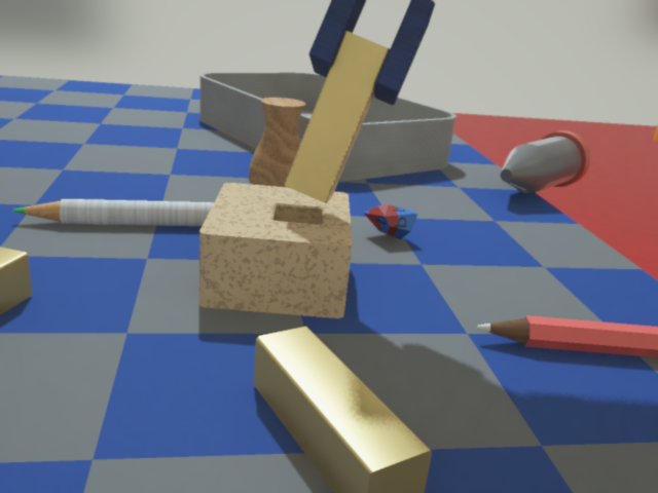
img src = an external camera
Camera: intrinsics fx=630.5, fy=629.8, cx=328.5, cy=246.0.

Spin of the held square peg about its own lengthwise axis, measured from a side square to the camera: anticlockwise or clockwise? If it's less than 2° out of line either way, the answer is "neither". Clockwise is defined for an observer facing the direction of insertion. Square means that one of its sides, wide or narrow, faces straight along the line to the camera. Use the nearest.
clockwise
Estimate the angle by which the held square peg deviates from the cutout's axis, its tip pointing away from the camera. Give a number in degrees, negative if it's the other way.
-9
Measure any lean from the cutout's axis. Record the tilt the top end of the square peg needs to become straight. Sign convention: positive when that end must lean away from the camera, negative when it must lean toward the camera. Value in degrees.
-9°
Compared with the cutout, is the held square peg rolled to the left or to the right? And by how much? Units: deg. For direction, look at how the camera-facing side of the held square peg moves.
left, 10°
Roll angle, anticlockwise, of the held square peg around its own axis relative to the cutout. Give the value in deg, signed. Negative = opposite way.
-10
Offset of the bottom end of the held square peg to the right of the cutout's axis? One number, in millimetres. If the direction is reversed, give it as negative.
+3
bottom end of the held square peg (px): (308, 192)
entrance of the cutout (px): (298, 213)
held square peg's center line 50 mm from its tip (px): (364, 53)
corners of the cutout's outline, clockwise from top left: (276, 203), (322, 207), (322, 224), (272, 219)
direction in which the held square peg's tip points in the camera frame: [-0.38, 0.90, 0.22]
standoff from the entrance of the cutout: 8 mm
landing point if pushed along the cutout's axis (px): (306, 214)
